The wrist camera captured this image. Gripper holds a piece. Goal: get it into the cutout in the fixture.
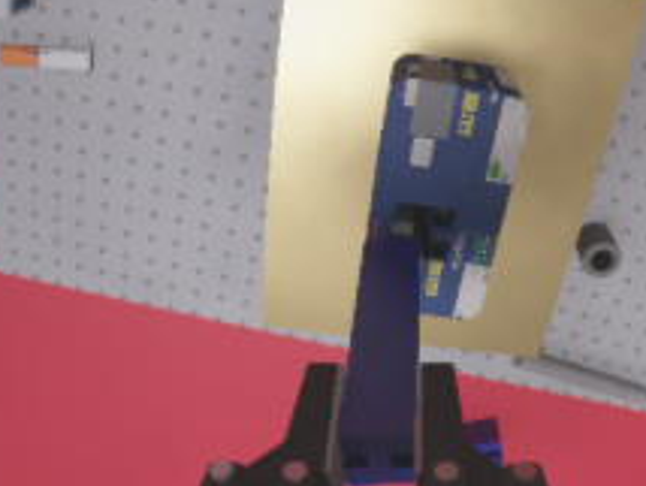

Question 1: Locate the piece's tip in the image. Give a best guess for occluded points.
(392, 262)

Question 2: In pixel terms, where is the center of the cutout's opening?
(421, 232)

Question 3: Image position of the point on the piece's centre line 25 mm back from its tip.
(388, 312)

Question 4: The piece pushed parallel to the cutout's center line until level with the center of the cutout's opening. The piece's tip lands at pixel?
(392, 257)

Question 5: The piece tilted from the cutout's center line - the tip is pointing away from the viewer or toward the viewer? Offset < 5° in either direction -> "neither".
neither

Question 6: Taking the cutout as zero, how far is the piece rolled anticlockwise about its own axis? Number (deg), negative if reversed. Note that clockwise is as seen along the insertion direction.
+10

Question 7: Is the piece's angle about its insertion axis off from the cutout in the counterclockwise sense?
Yes.

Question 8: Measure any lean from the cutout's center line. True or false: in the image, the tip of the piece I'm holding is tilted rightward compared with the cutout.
True

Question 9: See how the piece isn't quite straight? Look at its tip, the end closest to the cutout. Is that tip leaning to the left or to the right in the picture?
Right

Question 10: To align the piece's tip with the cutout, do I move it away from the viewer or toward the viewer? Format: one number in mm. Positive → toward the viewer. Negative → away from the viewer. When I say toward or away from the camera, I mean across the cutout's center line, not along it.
+9

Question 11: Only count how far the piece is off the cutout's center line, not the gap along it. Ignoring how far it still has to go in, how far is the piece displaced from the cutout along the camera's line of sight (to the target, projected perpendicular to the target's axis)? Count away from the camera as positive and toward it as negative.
+9 mm
